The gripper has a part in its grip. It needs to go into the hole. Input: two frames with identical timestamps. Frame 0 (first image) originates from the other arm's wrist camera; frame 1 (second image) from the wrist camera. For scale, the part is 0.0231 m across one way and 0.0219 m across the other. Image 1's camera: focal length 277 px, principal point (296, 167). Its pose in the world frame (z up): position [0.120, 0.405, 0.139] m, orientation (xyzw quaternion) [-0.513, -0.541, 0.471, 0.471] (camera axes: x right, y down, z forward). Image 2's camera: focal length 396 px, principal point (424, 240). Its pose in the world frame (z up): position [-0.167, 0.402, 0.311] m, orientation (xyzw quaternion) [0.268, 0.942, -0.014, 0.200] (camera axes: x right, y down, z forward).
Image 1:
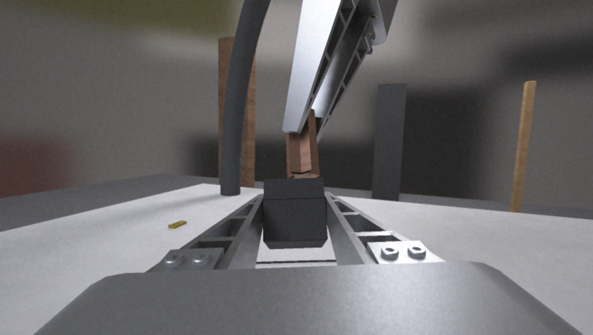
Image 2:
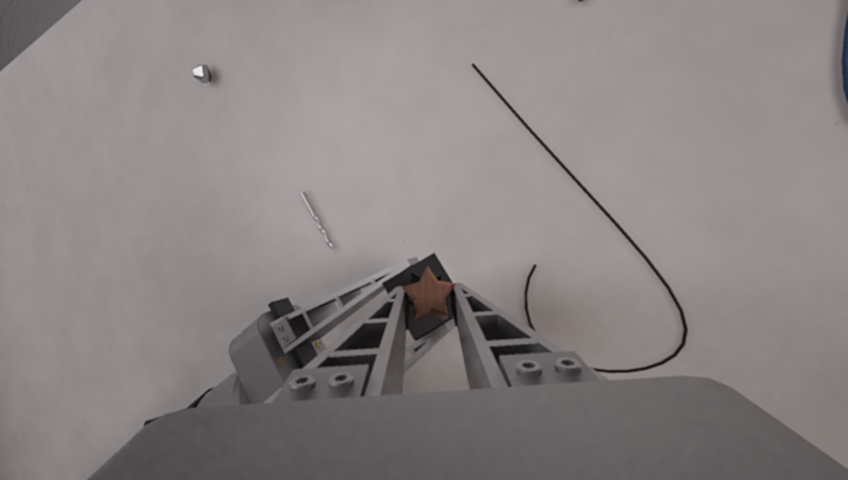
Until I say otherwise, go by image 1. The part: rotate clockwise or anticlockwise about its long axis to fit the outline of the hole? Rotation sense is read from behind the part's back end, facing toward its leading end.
anticlockwise
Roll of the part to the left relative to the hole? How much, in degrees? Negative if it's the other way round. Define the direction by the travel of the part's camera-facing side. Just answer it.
27
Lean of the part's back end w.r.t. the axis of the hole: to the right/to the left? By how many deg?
0°
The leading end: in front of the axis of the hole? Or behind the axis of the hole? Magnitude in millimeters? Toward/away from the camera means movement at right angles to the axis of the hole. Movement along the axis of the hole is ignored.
0.2 mm in front
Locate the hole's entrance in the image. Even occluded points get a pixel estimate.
(293, 187)
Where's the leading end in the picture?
(302, 177)
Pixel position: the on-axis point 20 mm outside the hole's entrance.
(292, 160)
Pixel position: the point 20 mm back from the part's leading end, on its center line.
(301, 150)
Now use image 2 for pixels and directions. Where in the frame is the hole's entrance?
(424, 294)
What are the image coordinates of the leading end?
(430, 303)
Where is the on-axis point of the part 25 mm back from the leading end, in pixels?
(429, 300)
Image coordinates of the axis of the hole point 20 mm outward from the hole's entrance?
(424, 291)
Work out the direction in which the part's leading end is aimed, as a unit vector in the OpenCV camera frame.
[0.02, 0.23, 0.97]
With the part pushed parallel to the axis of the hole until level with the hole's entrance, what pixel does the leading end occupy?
(429, 305)
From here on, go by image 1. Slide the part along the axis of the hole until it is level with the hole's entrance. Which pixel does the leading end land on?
(303, 186)
